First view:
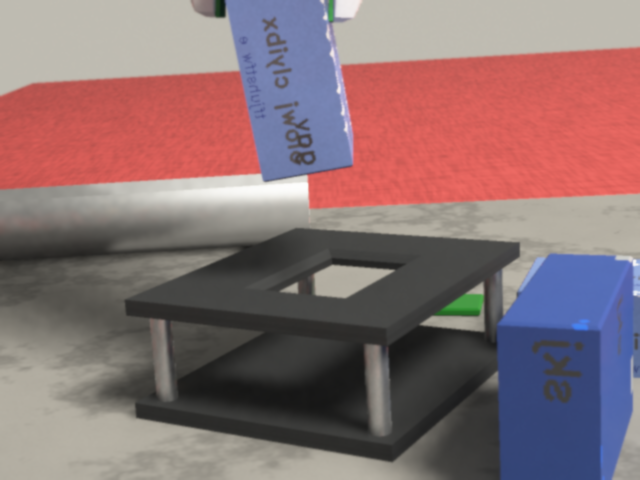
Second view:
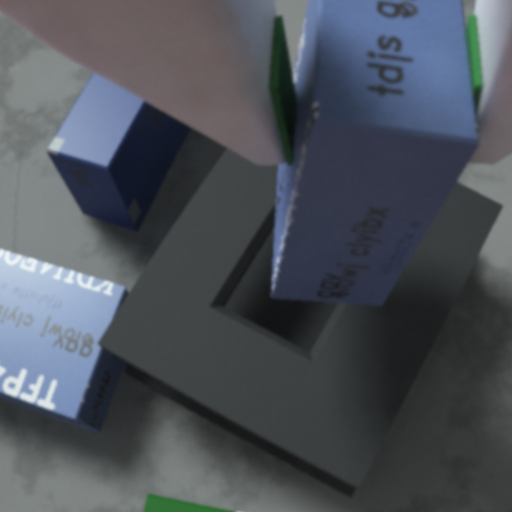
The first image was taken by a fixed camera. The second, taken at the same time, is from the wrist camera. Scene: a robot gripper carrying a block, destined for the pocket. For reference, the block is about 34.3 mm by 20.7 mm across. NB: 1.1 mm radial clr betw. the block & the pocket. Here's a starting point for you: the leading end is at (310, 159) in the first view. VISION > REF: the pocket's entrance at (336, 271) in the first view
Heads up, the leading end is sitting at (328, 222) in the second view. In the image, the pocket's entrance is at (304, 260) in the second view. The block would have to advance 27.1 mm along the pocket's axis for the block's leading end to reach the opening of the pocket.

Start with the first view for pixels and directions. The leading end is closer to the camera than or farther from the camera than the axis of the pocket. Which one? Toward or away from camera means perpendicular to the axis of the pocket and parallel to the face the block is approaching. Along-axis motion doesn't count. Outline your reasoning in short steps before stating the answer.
The first view: leading end at (310, 159), pocket at (336, 271)
The second view: leading end at (328, 222), pocket at (304, 260)
Let g be the gap along the axis, d the offset away from the first view's camera, and s the offset to the right in the first view
s ≈ -4.5 mm
In the first view it looks 27.1 mm out along the axis: 0.97 g + 0.25 d = 27.1
In the second view it looks 7.5 mm out along the axis: 0.39 g - 0.92 d - 0.02 s = 7.5
Solving: g = 27.1 mm, d = 3.4 mm
=> Farther
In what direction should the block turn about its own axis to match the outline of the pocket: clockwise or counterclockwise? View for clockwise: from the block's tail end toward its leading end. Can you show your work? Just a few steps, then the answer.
Across its leading end, its midline runs from (270, 166) to (351, 152)
Matched to the pocket, that would run from (276, 161) to (346, 156)
So it's rolled about 28° counterclockwise
=> Clockwise
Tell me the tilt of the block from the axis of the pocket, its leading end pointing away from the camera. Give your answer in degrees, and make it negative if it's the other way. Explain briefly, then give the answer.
If it were straight, the block would be seen about 81° from end-on
It's seen about 79° from end-on
Its tail end leans 81 - 79 = 2° closer to the camera, so its leading end points farther from the camera
=> 2
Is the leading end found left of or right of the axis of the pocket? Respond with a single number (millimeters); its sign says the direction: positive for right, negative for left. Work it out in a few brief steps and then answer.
Leading end at (310, 159), pocket at (336, 271)
Gap along the axis ≈ 27.1 mm
Pushed straight in, it lands at (317, 268)
Its miss has a component of 18.5 px left
Scale that way ≈ 4.11 px/mm
Offset = 18.5 / 4.11 = 4.5 mm
=> -4.5
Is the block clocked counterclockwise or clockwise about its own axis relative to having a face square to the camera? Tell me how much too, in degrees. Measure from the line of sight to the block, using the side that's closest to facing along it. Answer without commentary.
4 deg clockwise
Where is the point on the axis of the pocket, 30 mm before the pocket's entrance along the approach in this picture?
(329, 148)
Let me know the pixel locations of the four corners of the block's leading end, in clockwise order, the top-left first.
(275, 152), (351, 138), (351, 167), (265, 182)
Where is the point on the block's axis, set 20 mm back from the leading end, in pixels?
(294, 77)
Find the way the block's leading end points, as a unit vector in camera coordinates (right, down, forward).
[0.19, 0.95, 0.26]
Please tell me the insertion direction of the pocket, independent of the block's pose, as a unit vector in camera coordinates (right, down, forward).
[0.06, 0.97, 0.22]
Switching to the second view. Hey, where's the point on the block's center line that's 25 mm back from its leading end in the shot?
(352, 150)
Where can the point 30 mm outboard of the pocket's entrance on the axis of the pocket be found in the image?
(304, 199)
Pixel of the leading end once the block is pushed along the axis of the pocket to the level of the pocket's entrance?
(324, 274)
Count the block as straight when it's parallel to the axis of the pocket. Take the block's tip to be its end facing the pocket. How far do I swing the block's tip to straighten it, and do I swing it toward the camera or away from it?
3°, away from the camera
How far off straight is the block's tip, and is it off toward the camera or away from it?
3°, toward the camera
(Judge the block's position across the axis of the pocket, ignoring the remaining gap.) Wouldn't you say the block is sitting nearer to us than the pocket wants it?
Yes
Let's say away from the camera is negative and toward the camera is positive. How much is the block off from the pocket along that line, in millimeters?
+3.2 mm
